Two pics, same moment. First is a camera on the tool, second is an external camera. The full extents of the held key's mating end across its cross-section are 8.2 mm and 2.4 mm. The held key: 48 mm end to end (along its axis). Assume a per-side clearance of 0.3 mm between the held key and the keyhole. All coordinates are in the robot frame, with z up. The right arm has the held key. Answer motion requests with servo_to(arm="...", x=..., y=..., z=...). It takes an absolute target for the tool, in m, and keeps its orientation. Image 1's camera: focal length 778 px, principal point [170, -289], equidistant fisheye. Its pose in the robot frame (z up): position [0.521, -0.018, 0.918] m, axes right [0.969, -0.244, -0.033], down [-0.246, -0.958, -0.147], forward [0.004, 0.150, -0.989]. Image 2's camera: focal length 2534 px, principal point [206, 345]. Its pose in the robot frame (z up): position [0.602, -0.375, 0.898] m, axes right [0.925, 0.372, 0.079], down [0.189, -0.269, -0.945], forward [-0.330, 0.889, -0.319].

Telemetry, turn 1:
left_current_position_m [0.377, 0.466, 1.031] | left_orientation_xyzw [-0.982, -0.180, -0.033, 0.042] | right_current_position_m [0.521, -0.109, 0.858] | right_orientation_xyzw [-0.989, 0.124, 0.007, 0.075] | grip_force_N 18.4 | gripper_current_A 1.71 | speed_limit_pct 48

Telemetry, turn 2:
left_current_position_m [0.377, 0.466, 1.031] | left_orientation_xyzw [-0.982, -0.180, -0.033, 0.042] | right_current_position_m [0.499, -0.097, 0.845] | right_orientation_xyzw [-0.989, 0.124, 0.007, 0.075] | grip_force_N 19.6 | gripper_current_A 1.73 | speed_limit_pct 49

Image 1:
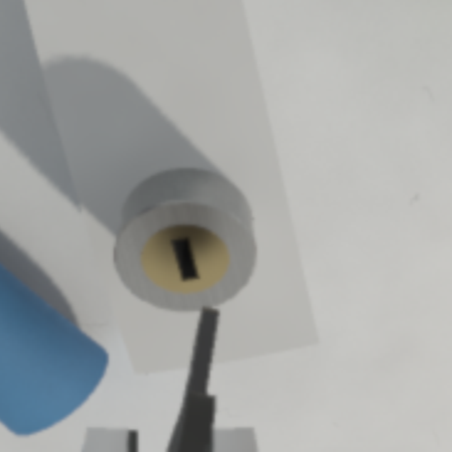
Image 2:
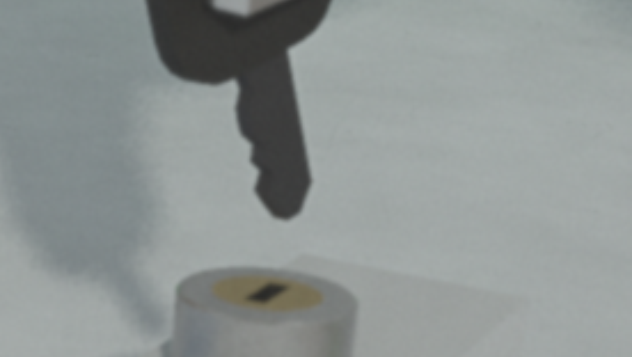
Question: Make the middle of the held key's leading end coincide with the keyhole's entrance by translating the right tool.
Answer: servo_to(arm="right", x=0.496, y=-0.093, z=0.833)
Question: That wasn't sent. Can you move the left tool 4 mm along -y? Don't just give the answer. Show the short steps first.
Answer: Now at [0.377, 0.466, 1.031]
Move by [0.000, -0.004, 0.000]
x: 0.377 + 0.000 = 0.377
y: 0.466 - 0.004 = 0.462
z: 1.031 + 0.000 = 1.031
Answer: servo_to(arm="left", x=0.377, y=0.462, z=1.031)
